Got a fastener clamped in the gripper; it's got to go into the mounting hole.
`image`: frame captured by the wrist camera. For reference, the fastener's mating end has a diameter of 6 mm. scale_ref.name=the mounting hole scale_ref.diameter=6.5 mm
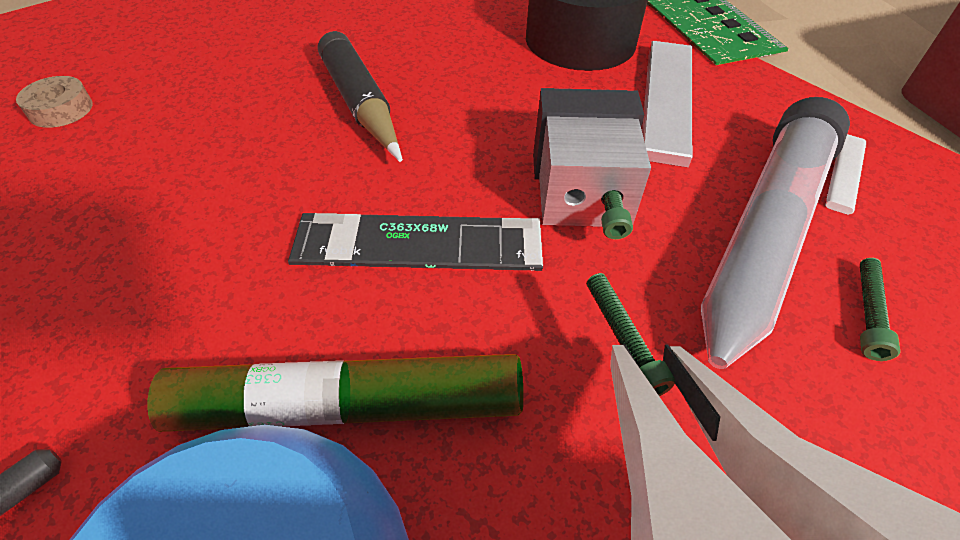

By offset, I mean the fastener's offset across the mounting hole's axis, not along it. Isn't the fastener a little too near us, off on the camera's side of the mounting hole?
Yes

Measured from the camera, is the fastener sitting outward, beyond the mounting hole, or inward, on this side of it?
Inward

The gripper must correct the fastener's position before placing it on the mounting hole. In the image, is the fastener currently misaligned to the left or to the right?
To the right

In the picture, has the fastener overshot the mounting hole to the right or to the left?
It has overshot to the right.

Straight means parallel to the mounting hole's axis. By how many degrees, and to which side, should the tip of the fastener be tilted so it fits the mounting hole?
18.6° to the right

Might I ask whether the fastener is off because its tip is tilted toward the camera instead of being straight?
Yes
